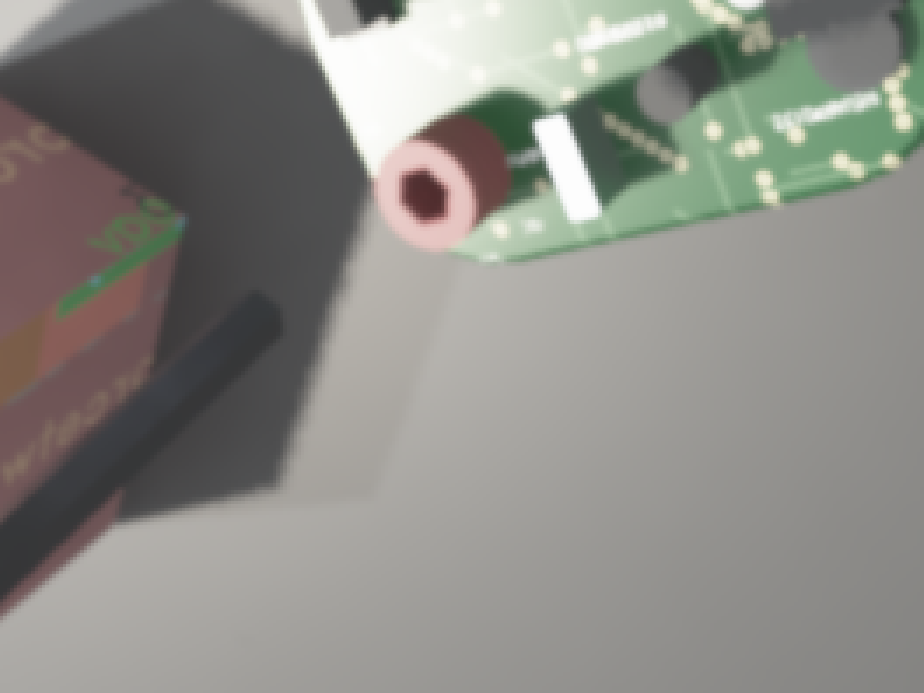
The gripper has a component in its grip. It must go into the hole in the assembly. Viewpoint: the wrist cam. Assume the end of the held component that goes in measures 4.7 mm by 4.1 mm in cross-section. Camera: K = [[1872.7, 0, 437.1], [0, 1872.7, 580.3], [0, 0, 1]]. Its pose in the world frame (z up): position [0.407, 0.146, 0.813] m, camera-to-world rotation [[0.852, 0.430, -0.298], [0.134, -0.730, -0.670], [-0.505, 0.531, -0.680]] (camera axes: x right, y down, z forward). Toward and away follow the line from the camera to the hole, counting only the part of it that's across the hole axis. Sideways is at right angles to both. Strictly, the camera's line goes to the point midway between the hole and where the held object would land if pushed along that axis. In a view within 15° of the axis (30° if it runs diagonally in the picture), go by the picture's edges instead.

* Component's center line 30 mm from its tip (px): (21, 536)
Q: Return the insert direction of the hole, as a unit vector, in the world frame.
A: [0.00, 0.00, -1.00]
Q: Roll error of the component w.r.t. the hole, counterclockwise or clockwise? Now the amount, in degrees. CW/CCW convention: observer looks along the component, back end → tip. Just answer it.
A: Counterclockwise, 5.8 degrees
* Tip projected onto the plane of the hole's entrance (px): (429, 186)
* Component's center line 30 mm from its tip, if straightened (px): (7, 508)
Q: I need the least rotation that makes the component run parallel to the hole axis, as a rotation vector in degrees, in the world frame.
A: [-4, -2, 0]
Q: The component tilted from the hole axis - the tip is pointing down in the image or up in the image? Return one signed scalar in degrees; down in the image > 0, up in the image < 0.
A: -3.9
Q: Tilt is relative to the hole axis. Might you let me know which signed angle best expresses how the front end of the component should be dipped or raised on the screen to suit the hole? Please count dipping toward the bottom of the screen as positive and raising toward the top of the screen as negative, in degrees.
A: +3.9°
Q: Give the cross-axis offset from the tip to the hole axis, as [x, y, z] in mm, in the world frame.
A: [-0.4, -1.2, 0.0]
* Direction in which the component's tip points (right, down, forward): [0.48, -0.59, 0.65]
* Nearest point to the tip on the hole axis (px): (257, 324)
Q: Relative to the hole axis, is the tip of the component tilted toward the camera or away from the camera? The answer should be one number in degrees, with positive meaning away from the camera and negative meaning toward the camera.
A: -1.7
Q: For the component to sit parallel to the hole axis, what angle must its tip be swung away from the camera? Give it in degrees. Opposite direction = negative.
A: 1.7
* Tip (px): (262, 313)
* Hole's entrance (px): (424, 196)
